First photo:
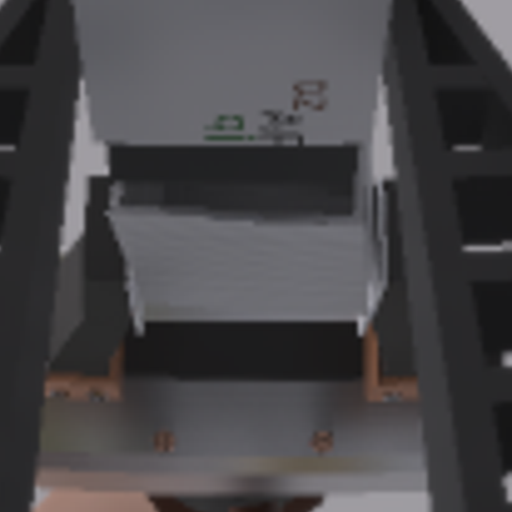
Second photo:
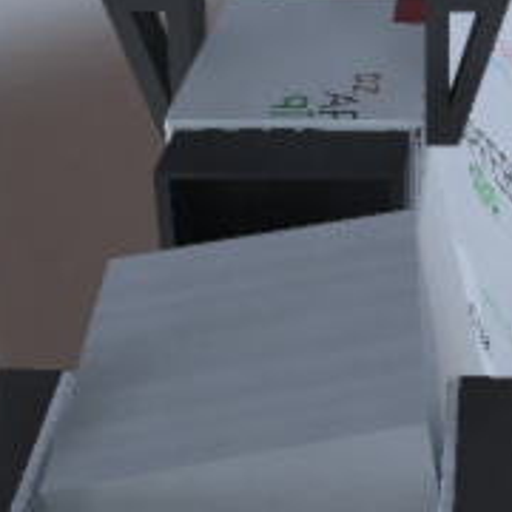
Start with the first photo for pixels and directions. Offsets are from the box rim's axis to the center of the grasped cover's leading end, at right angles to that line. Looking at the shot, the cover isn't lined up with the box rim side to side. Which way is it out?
Right
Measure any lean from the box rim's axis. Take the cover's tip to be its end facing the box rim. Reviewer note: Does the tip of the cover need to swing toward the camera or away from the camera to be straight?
The tip needs to swing 3.9° away from the camera.
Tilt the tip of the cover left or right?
Right
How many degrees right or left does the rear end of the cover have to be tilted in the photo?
6.2° left.
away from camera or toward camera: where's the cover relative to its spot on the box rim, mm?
away from camera, 3 mm
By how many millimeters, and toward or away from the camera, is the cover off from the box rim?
3 mm away from the camera.
